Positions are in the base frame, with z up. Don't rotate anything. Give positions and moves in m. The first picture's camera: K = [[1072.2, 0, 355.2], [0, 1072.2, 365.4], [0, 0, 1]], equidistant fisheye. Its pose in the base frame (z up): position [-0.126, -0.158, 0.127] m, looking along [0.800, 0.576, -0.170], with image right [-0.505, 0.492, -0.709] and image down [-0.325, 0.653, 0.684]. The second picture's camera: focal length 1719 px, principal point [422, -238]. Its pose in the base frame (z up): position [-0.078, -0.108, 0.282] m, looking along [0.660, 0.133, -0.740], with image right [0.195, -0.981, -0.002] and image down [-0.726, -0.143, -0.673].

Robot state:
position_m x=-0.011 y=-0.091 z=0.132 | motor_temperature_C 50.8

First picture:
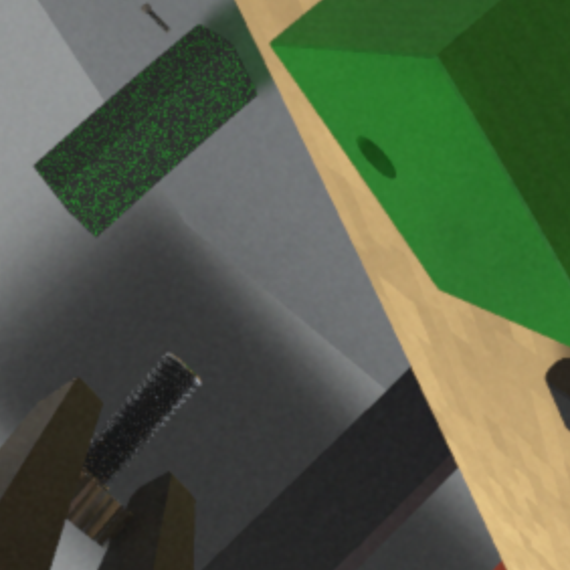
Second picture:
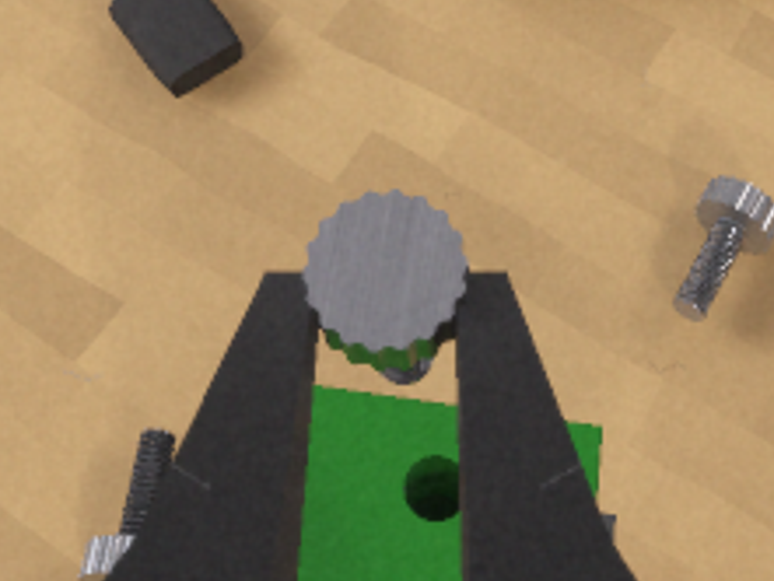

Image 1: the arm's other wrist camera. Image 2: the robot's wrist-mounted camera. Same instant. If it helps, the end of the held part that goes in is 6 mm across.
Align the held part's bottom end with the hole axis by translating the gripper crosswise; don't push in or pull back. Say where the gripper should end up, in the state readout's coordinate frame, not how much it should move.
x=-0.010 y=-0.094 z=0.132
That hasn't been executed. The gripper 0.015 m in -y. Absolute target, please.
x=-0.011 y=-0.106 z=0.132
